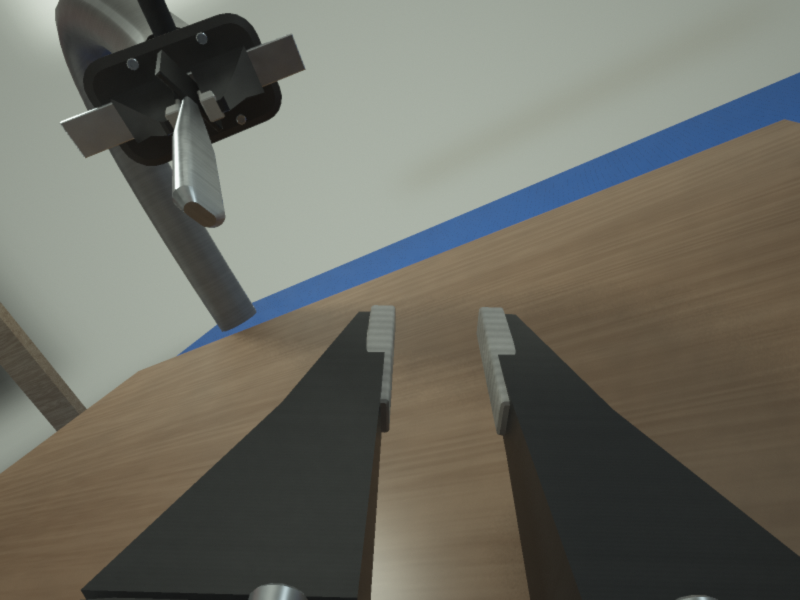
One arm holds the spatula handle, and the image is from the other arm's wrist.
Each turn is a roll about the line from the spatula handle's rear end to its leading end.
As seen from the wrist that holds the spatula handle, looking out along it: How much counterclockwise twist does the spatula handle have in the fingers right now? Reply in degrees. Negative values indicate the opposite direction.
-22

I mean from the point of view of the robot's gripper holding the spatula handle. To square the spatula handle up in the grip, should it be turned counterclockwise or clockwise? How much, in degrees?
counterclockwise, 22 degrees

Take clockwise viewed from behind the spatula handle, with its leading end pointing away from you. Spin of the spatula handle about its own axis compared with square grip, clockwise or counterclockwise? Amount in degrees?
clockwise, 22 degrees

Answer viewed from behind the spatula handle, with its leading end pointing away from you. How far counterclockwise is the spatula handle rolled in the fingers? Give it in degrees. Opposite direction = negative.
-22
